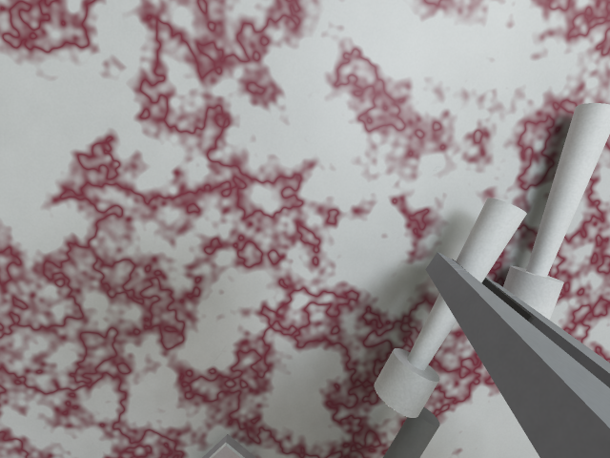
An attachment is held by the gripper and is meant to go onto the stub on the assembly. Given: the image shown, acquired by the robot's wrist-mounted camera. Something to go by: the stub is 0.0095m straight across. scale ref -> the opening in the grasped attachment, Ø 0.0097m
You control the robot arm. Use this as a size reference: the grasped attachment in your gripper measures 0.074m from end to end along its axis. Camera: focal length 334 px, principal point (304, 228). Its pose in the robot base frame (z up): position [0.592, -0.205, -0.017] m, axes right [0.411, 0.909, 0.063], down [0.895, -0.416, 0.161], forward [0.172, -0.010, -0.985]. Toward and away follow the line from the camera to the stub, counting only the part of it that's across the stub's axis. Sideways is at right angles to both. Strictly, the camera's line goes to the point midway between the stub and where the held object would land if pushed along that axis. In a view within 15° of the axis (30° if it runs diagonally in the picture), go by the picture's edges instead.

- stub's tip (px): (427, 415)
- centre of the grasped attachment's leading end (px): (395, 399)
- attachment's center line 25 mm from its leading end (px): (431, 336)
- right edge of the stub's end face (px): (439, 425)
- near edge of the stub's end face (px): (424, 420)
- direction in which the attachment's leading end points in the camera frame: [-0.44, 0.89, 0.12]
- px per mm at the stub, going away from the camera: 1.1
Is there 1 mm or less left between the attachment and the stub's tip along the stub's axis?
yes
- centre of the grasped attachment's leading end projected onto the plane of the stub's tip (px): (395, 399)
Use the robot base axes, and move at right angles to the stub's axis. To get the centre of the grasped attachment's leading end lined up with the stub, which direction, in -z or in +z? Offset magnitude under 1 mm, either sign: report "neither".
neither
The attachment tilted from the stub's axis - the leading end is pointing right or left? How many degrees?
1° right
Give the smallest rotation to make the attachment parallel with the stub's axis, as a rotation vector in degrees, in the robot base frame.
[0, 0, -1]
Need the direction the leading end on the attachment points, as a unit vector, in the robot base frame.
[0.63, -0.77, 0.00]
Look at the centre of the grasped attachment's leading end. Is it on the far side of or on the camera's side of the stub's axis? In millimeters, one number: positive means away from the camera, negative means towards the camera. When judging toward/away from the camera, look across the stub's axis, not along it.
-6.9
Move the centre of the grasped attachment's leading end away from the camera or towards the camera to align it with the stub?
away
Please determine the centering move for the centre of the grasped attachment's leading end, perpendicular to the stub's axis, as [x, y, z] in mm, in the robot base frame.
[9.9, 7.8, 0.7]
